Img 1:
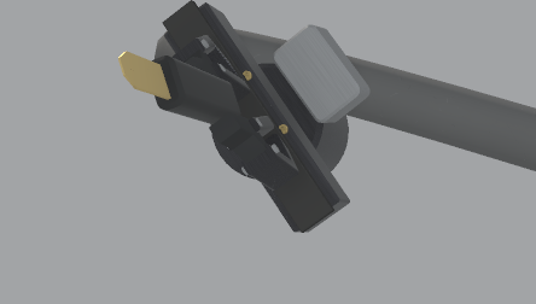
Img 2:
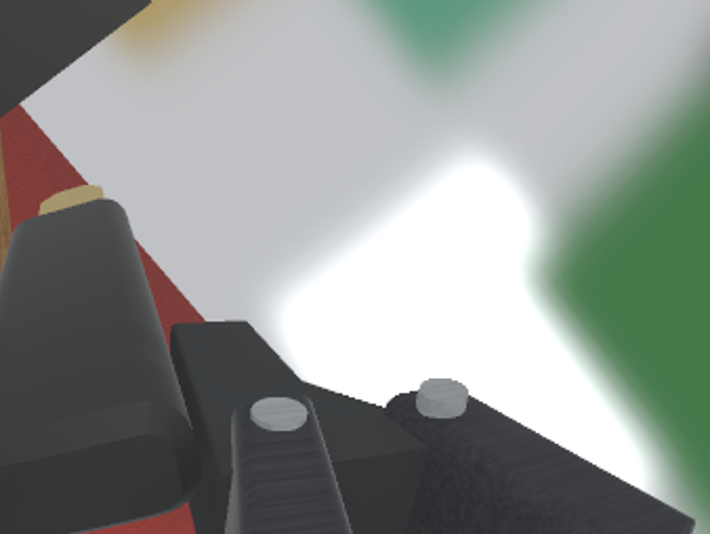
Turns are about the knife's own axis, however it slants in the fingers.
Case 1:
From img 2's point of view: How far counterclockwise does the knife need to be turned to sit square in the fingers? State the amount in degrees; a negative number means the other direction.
-16
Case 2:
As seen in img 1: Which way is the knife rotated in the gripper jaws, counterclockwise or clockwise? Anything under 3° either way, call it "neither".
Clockwise
